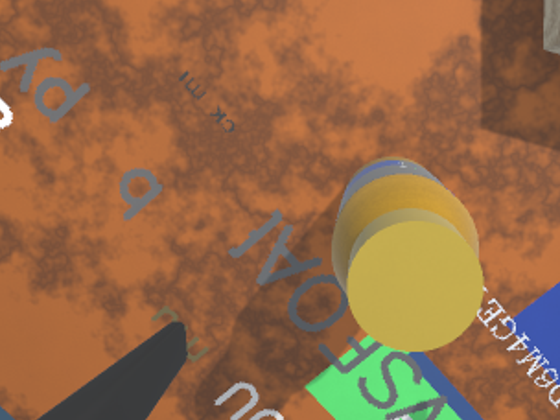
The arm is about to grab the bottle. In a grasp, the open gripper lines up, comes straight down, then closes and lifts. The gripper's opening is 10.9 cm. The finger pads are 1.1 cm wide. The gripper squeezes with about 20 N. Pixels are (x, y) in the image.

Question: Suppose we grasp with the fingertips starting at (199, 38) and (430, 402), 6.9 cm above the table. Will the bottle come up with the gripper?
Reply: No
